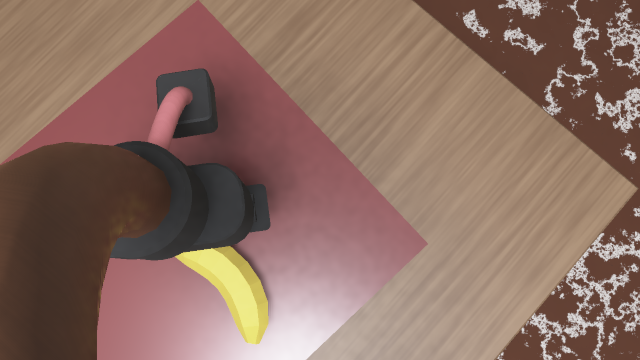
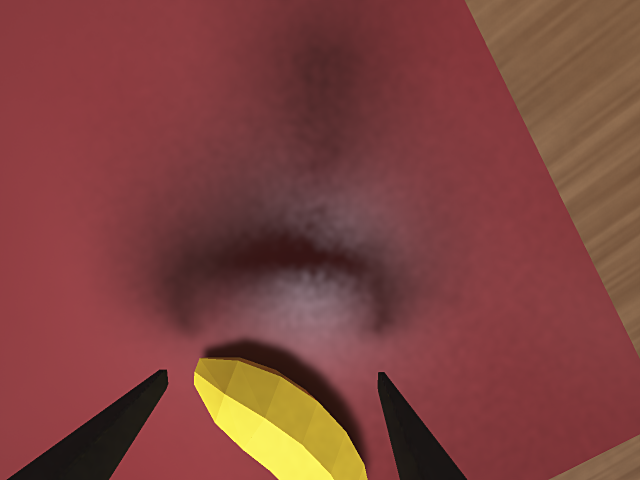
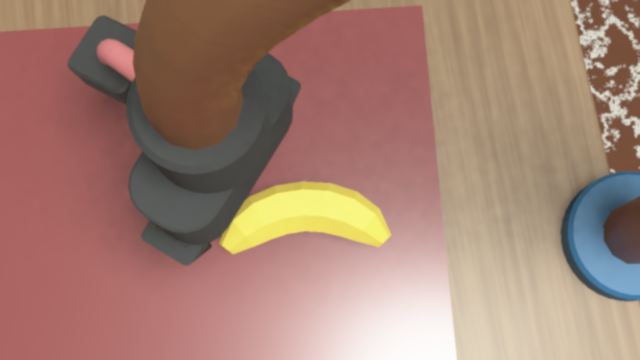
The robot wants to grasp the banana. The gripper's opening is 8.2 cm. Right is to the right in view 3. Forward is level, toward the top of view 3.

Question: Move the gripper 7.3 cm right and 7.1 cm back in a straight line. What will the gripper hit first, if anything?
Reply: The banana
